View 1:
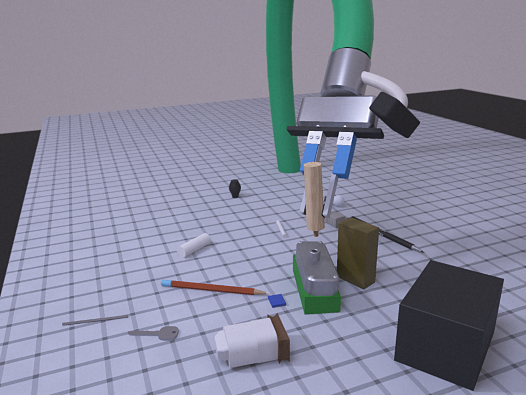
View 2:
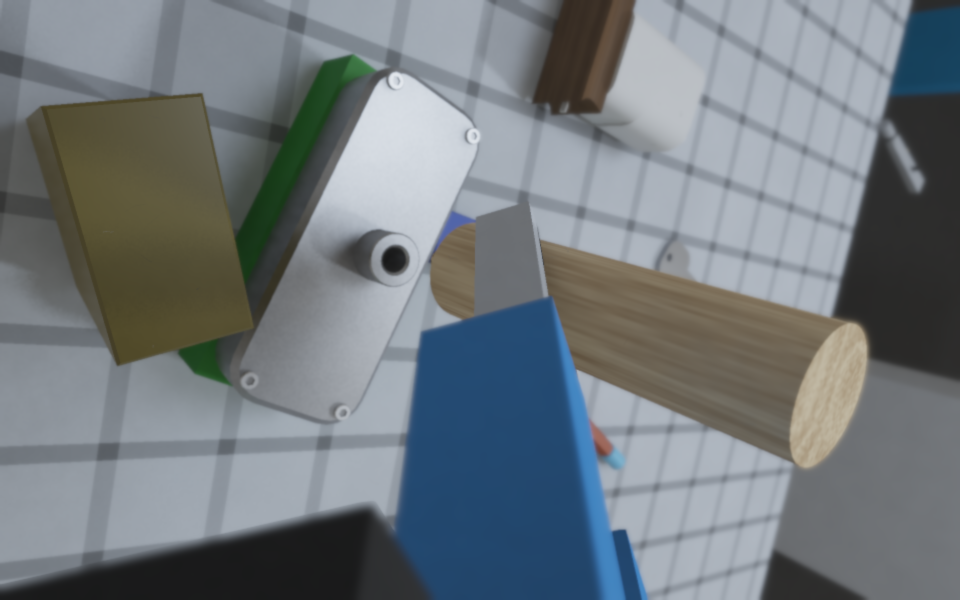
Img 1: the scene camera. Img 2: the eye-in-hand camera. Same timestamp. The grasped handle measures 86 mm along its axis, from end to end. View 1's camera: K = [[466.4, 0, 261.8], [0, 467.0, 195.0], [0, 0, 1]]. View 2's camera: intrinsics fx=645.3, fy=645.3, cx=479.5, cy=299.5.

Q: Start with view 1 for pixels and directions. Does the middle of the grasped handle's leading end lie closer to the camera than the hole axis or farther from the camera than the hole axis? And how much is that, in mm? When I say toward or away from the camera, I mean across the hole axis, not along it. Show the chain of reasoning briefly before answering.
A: View 1: tip at (316, 235), hole at (314, 250)
View 2: tip at (440, 260), hole at (395, 260)
Let g be the gap along the axis, d the offset away from view 1's camera, and s the offset to the right in view 1
s ≈ 0.2 mm
In view 1 it looks 16.9 mm out along the axis: 0.89 g + 0.46 d = 16.9
In view 2 it looks -2.7 mm across the axis (down is positive): 0.91 d - 0.41 s = -2.7
Solving: g = 20.5 mm, d = -2.9 mm
=> closer, 2.9 mm
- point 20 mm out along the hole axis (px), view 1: (316, 235)
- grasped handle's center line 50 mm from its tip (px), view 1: (314, 195)
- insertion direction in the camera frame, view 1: [-0.05, 0.93, 0.36]
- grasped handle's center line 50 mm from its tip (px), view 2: (609, 319)
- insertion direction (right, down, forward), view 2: [-0.53, -0.17, 0.83]
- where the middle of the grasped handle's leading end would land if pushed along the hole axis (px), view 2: (401, 251)
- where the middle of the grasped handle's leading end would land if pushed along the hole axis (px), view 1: (314, 251)
